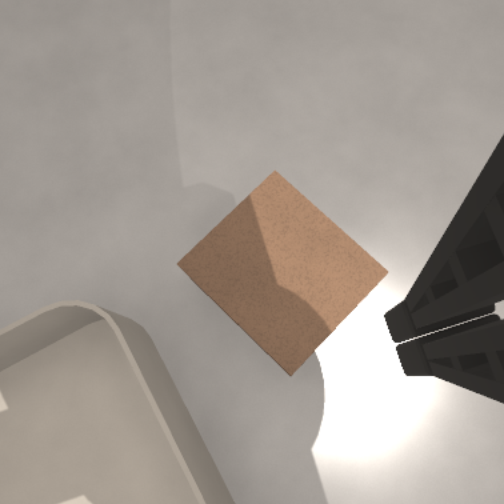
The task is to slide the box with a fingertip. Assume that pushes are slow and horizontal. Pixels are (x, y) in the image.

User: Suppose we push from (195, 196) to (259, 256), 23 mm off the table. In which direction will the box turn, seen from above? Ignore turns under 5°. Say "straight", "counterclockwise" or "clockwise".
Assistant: straight
